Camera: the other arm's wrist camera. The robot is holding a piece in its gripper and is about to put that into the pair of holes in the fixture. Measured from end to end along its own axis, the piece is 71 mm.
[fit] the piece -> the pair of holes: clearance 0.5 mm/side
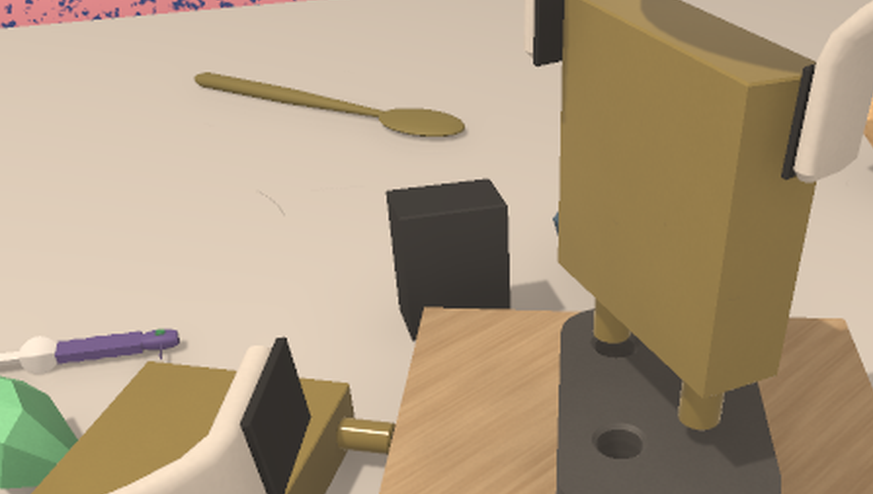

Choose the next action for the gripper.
Twist the piece 29° clockwise, as seen from its rear end. Shift the piece 7.4 mm left and 0.9 mm toward the camera. Then slide it straight in.
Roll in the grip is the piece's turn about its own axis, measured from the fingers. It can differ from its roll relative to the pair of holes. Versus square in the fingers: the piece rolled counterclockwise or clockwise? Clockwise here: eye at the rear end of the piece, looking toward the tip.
clockwise
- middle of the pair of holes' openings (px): [617, 388]
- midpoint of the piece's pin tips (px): [652, 374]
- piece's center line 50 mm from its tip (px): [675, 147]
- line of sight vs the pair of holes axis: 53°
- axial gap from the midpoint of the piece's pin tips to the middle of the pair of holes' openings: 3.9 mm
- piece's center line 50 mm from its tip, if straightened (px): [673, 148]
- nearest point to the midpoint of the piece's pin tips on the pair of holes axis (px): [618, 374]
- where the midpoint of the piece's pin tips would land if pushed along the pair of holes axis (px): [651, 389]
